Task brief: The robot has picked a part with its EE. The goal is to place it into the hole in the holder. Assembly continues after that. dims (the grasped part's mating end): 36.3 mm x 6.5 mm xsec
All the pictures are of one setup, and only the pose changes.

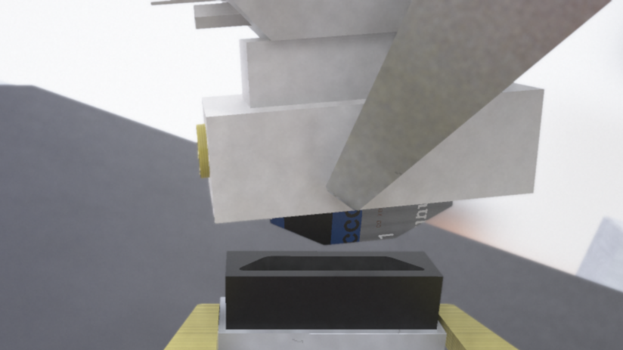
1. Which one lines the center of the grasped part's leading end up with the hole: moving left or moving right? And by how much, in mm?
Left, 5.4 mm
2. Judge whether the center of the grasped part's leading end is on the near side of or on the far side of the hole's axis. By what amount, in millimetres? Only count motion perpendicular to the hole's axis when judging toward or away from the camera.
Far side, 2.0 mm
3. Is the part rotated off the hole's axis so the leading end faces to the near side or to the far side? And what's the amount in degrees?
Far side, 1°
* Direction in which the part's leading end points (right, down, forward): [0.07, 0.94, 0.33]
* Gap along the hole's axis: 4.8 mm

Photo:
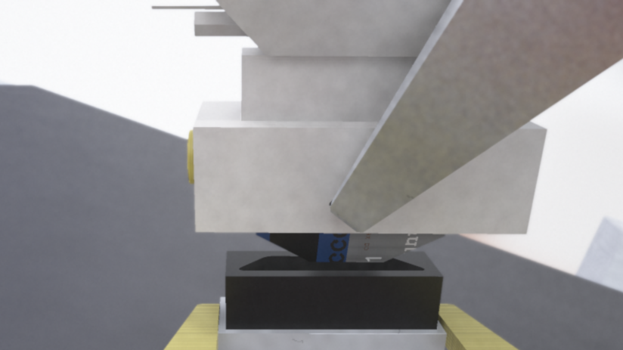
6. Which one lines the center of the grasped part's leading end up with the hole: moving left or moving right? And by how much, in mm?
Left, 3.1 mm
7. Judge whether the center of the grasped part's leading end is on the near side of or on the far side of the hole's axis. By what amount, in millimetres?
Near side, 1.1 mm
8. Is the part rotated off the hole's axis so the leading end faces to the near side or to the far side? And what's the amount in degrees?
Far side, 2°
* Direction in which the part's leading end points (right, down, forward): [0.00, 0.93, 0.36]
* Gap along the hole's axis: 1.6 mm

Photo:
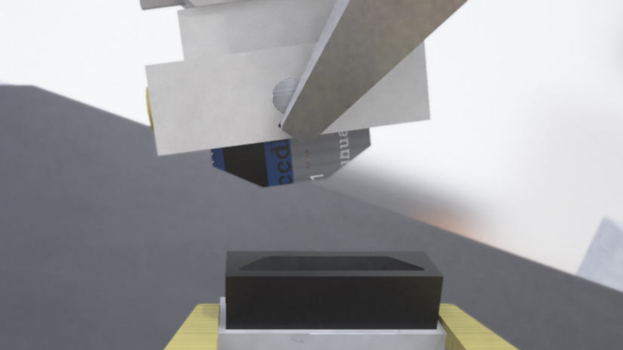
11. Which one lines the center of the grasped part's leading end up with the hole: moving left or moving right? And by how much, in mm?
Right, 8.5 mm
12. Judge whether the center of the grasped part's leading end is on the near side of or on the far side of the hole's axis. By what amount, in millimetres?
Far side, 20.5 mm
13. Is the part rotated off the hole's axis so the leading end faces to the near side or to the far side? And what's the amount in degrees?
Near side, 9°
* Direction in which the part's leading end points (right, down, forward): [0.13, 0.98, 0.15]
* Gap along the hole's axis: 10.9 mm

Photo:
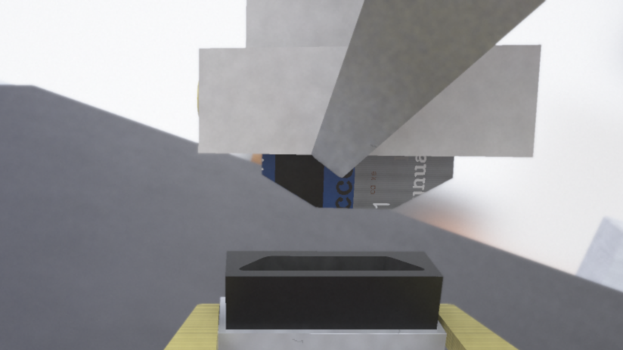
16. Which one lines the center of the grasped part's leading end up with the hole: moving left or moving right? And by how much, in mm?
Left, 4.0 mm
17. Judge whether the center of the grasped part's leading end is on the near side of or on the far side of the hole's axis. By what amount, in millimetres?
Far side, 1.4 mm
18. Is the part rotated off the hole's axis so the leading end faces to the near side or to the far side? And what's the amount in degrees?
Near side, 12°
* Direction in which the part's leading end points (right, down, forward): [-0.01, 0.99, 0.13]
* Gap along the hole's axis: 11.8 mm

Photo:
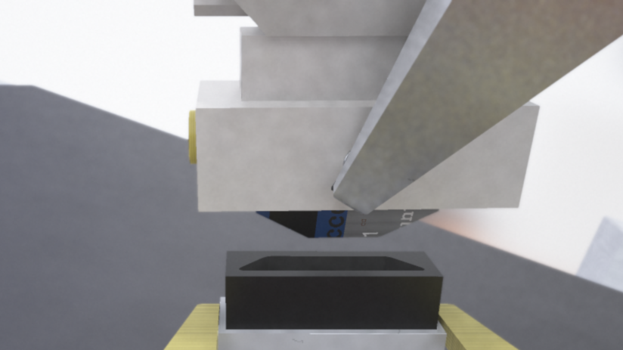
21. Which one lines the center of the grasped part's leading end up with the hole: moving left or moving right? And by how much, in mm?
Left, 2.3 mm
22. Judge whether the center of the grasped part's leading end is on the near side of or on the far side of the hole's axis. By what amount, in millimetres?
Far side, 3.1 mm
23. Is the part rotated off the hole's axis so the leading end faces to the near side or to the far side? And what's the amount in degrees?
Far side, 5°
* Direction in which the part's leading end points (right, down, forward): [0.00, 0.92, 0.40]
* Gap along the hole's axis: 5.2 mm

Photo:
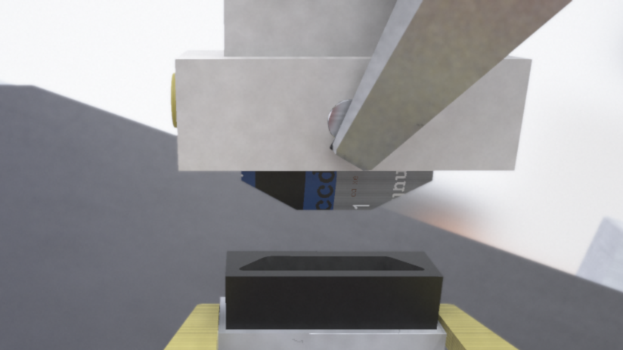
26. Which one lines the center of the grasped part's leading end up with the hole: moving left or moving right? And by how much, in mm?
0.0 mm
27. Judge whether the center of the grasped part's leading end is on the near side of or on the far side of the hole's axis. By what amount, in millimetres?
0.0 mm
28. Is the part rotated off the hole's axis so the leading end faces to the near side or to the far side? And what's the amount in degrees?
0°
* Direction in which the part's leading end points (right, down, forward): [0.00, 0.95, 0.33]
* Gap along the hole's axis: 11.9 mm

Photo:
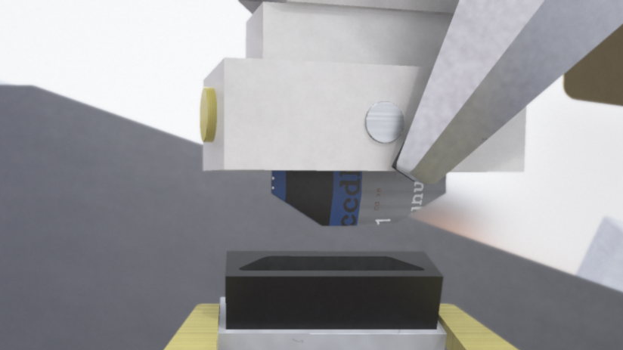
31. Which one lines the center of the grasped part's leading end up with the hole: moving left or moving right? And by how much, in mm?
Left, 4.6 mm
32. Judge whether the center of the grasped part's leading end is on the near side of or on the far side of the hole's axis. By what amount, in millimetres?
Far side, 1.1 mm
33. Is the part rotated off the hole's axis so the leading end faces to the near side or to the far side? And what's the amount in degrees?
Near side, 15°
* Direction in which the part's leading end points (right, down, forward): [0.00, 1.00, 0.06]
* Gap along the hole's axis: 8.2 mm

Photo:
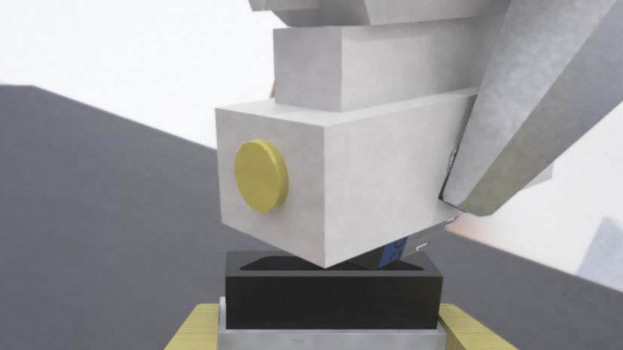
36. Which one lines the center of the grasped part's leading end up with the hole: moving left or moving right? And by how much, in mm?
Left, 12.2 mm
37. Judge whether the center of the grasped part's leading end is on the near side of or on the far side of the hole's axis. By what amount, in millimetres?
Near side, 10.2 mm
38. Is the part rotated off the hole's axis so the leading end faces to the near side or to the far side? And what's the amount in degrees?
Far side, 1°
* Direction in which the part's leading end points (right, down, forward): [0.05, 0.94, 0.33]
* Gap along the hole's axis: 7.0 mm
